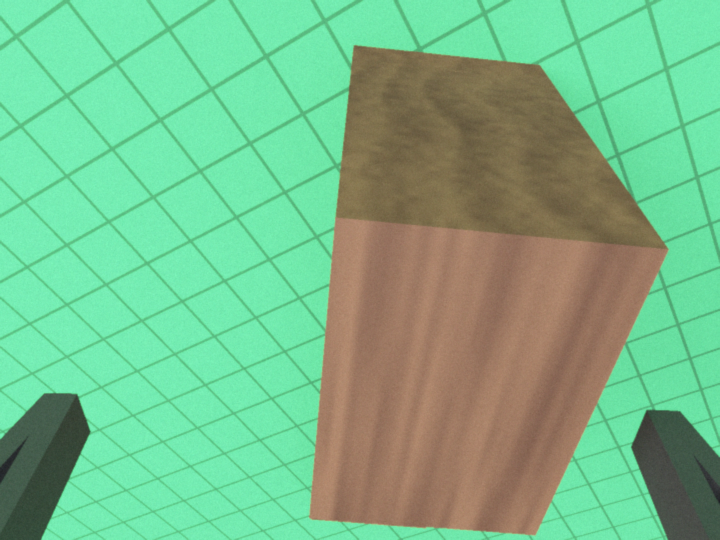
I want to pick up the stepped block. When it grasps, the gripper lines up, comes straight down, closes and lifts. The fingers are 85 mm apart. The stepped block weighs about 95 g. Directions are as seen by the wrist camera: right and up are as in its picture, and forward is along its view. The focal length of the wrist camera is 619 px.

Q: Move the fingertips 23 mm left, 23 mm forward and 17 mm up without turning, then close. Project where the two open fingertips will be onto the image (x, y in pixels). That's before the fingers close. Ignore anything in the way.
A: (17, 297) and (463, 309)

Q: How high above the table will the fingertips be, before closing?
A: 29 mm

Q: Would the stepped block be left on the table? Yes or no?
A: Yes

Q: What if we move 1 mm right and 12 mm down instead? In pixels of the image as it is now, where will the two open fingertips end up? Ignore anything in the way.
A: (90, 491) and (644, 507)

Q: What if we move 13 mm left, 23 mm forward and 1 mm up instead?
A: (70, 379) and (516, 392)
